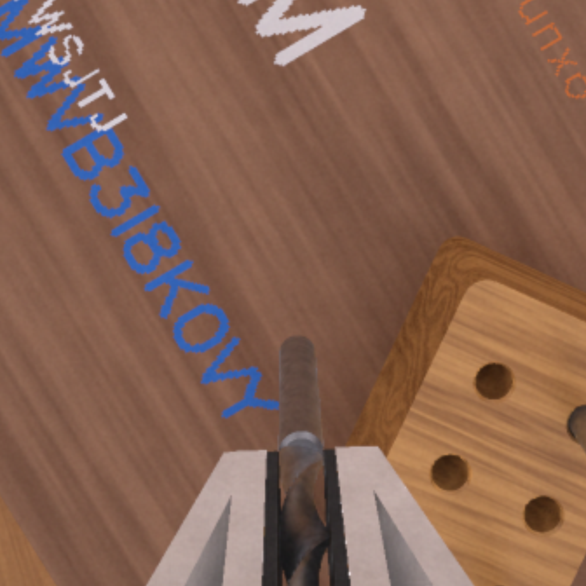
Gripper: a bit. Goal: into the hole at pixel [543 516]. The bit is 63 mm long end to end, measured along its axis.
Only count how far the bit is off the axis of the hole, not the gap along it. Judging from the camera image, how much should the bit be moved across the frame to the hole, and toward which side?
29.3 mm toward the right
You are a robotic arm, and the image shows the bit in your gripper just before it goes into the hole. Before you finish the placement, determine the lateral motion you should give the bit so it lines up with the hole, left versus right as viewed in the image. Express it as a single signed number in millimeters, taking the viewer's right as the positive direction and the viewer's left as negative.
+29.3 mm
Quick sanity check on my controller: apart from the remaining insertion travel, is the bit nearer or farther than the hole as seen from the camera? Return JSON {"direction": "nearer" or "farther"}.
{"direction": "nearer"}
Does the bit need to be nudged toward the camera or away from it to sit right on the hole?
Away from it
